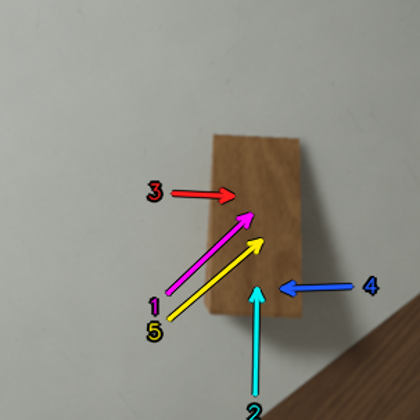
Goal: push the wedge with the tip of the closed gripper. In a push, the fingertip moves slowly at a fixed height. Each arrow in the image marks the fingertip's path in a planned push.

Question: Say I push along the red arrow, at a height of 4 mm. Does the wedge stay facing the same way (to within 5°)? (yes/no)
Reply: no
